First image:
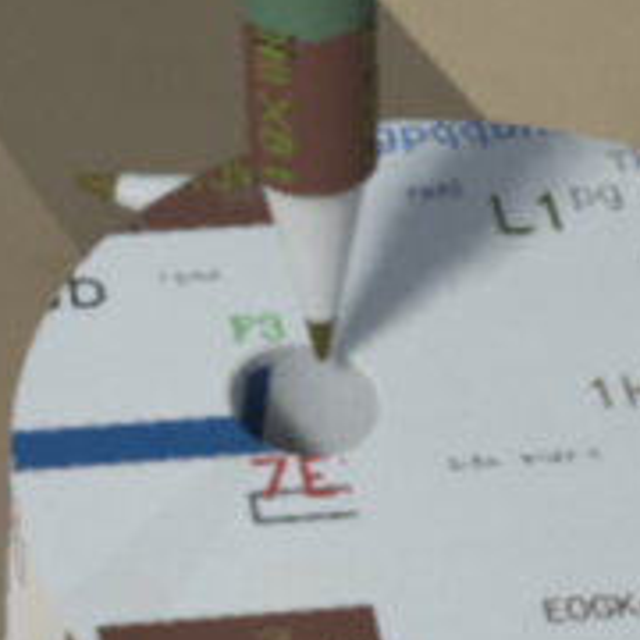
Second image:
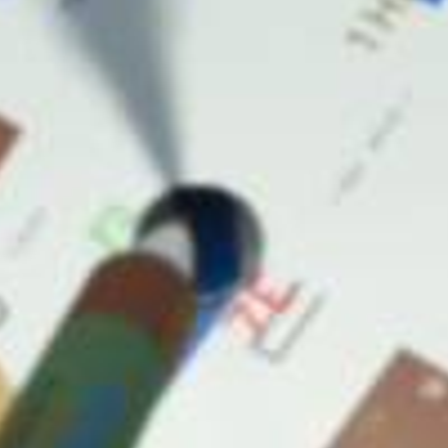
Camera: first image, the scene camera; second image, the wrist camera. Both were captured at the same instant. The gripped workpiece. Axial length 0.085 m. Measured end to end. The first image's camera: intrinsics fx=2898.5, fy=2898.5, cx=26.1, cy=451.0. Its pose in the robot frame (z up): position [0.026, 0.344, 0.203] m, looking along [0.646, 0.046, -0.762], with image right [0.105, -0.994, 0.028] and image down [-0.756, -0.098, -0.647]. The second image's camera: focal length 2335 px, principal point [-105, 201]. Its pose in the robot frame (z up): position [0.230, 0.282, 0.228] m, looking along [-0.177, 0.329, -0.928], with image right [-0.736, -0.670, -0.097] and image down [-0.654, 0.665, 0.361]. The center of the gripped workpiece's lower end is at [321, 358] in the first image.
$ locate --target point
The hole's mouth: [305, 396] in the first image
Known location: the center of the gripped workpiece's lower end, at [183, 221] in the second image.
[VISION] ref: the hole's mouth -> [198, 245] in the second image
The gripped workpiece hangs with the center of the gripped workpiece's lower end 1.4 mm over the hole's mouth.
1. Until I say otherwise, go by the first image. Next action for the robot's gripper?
Tilt the gripped workpiece's rear end 9° right and 8° toward the camera, pivoting on its leading end. Shift the gripped workpiece 0.08 cm left and 0.29 cm toward the camera. Then slide it straight in.
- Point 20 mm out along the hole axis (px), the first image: [334, 208]
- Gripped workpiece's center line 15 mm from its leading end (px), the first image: [315, 196]
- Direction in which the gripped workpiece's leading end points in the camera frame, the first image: [0.10, 0.76, 0.64]
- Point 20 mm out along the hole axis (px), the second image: [204, 341]
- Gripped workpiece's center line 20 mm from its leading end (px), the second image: [134, 312]
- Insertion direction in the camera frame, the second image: [0.10, -0.36, 0.93]
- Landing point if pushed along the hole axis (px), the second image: [182, 215]
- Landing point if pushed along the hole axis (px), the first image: [320, 370]
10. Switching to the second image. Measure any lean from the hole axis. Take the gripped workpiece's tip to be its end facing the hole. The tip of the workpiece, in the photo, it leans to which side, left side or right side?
right
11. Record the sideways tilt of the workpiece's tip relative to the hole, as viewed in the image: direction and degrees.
Right, 12°
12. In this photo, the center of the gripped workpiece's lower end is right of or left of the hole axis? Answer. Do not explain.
Left
